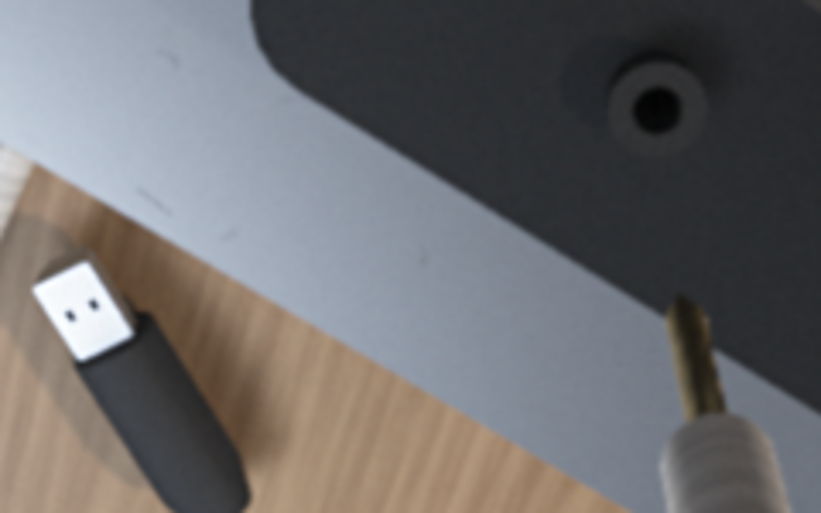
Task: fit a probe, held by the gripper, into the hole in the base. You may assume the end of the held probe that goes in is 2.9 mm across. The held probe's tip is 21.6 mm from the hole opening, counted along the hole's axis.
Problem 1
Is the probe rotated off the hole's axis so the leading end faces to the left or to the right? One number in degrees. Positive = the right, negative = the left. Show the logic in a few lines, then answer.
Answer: Leading end at (679, 295)
30 mm back along its center line: (725, 495)
If it were straight, that would be at (725, 495)
The difference has a component of 0.0 px to the left
At about 16.19 px/mm, that's 0.0 / 16.19 = 0.0 mm
Its tail end leans asin(0.0 / 30) = 0° that way
Answer: 0
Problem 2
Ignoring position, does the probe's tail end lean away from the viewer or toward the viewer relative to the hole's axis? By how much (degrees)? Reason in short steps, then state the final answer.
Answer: If it were straight, the probe would be seen about 25° from end-on
It's seen about 25° from end-on
Its tail end leans 25 - 25 = 0°
Answer: 0 deg
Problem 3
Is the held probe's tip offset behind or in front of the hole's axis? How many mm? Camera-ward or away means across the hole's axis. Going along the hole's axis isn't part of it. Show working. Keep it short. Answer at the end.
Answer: Leading end at (679, 295), hole at (657, 110)
Gap along the axis ≈ 21.6 mm
Pushed straight in, it lands at (654, 186)
Its miss has a component of 72.4 px away from the viewer
Scale that way ≈ 11.49 px/mm
Offset = 72.4 / 11.49 = 6.3 mm
Answer: 6.3 mm behind
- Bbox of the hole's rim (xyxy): [631, 86, 683, 134]
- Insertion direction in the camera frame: [0.00, -0.48, 0.88]
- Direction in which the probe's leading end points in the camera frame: [0.00, -0.48, 0.88]
